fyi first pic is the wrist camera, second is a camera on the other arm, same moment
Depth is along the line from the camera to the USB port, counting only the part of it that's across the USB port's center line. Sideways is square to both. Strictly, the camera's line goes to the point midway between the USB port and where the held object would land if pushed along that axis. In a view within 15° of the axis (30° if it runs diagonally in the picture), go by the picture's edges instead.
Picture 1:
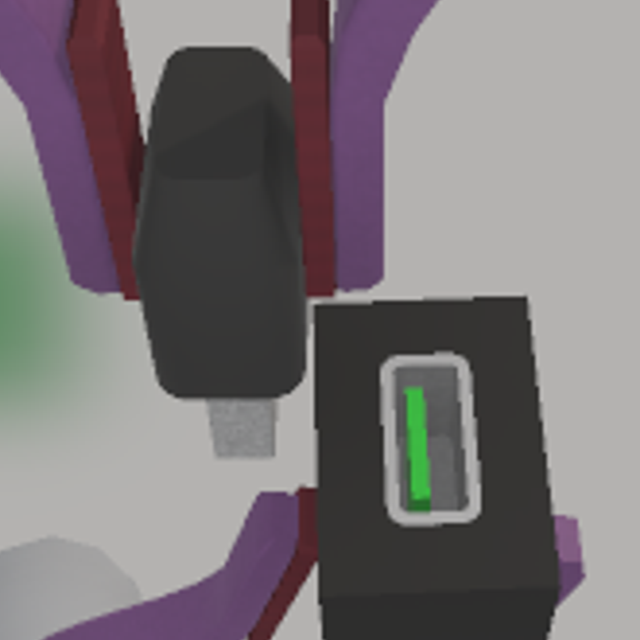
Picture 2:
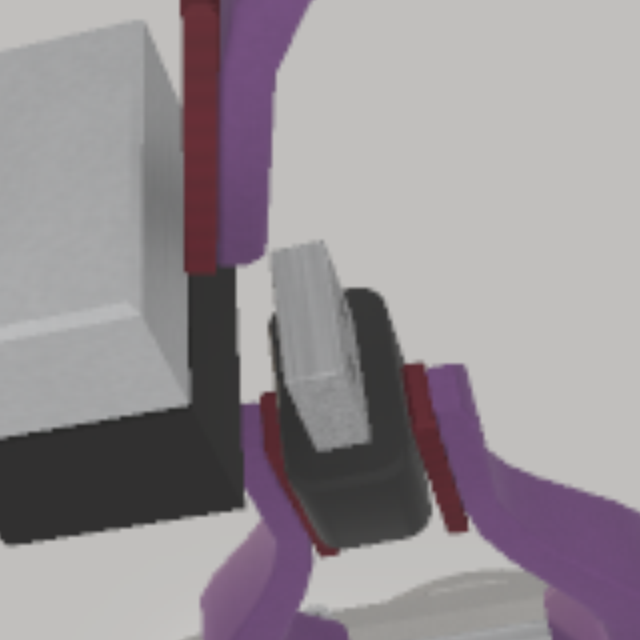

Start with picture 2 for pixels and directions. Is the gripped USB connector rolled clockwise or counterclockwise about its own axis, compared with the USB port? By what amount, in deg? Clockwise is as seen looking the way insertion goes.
2° clockwise

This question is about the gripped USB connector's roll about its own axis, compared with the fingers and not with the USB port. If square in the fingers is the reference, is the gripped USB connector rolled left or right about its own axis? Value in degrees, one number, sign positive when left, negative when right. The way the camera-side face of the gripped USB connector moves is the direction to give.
0

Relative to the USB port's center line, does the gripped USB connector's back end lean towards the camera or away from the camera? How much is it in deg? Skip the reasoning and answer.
5° away

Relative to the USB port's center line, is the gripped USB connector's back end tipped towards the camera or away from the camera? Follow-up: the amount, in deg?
5° away

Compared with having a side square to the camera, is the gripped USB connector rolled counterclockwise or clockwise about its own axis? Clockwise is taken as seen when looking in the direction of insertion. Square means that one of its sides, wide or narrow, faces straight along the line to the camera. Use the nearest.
counterclockwise

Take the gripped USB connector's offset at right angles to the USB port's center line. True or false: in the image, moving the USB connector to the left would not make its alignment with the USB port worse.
True

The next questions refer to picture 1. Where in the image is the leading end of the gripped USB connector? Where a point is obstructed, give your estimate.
(248, 394)

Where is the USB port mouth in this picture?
(429, 436)

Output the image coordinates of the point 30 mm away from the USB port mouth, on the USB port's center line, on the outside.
(441, 198)

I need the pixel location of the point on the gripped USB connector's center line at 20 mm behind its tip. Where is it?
(227, 224)

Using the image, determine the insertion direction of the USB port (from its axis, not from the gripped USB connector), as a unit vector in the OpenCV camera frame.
[0.00, 0.55, 0.83]

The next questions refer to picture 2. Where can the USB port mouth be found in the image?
(126, 379)

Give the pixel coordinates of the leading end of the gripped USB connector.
(304, 308)

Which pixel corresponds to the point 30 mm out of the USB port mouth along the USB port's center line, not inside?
(230, 558)

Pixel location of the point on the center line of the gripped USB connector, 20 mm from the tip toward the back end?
(353, 425)

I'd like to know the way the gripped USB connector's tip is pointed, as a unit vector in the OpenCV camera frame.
[-0.27, -0.54, -0.80]

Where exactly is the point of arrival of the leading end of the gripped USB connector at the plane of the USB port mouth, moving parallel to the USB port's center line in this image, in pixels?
(302, 304)

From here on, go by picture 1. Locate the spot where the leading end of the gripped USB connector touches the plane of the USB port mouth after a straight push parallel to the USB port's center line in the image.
(249, 398)
